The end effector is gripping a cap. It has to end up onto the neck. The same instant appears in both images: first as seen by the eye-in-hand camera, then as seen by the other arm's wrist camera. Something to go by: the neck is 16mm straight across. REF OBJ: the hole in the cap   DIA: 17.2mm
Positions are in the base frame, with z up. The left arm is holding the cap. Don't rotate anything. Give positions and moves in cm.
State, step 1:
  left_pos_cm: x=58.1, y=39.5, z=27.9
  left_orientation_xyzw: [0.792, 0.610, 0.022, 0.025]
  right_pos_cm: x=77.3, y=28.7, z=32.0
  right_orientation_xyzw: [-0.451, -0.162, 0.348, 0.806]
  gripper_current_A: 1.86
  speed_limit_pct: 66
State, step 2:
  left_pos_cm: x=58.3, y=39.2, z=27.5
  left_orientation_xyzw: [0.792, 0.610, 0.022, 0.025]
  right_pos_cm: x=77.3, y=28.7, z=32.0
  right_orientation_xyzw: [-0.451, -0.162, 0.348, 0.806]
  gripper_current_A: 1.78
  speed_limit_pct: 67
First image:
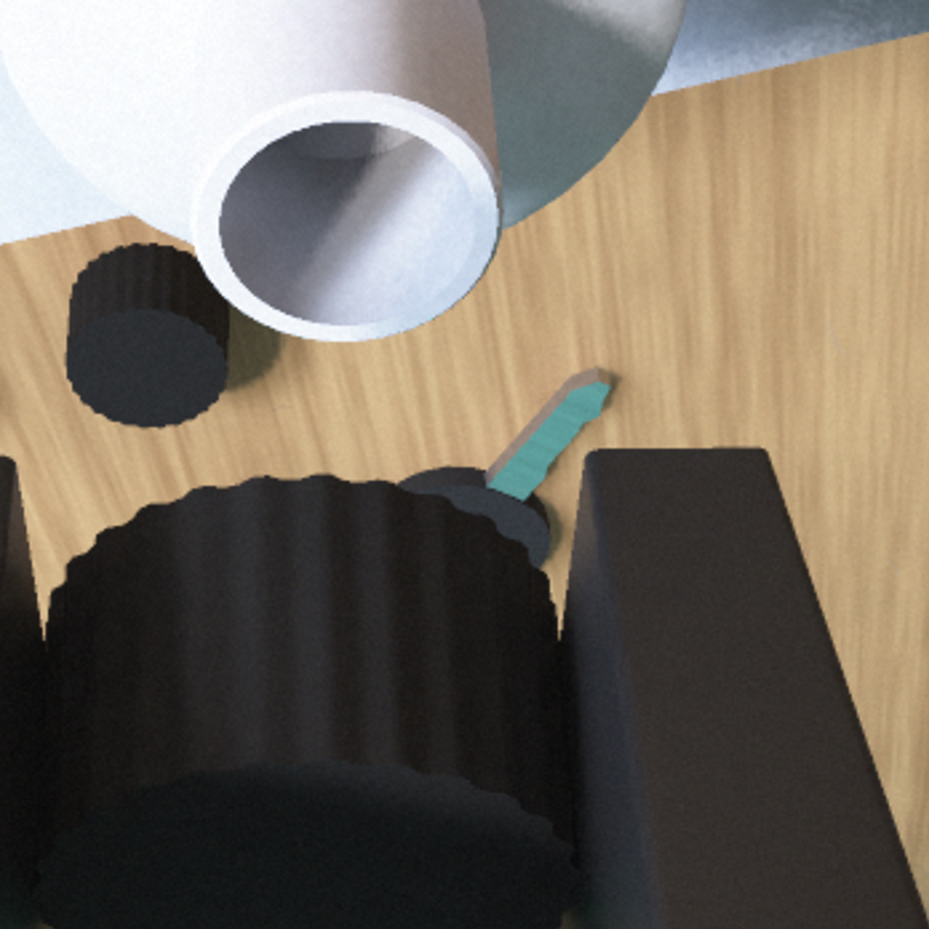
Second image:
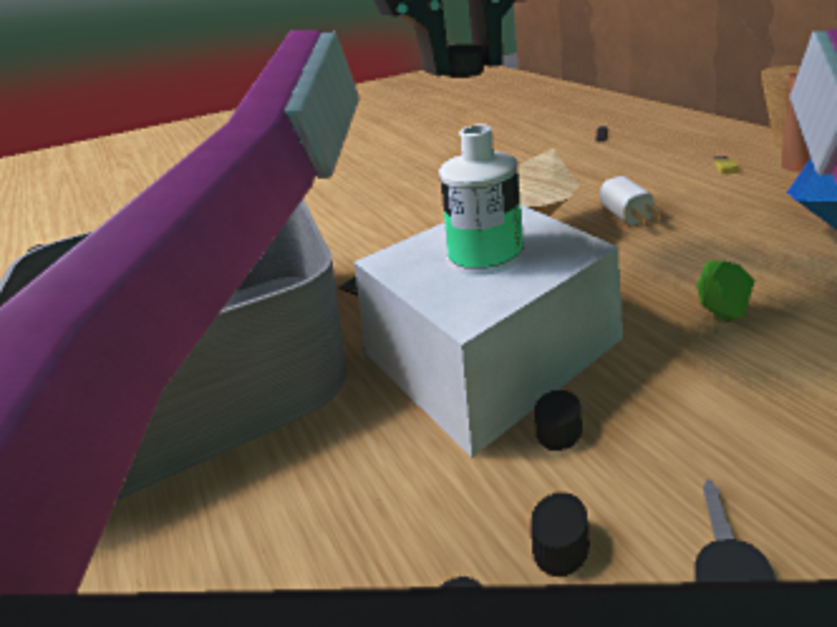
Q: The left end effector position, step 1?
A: x=58.1, y=39.5, z=27.9
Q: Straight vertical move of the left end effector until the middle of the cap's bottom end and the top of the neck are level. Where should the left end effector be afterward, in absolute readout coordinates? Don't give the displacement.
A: x=58.3, y=39.2, z=24.5
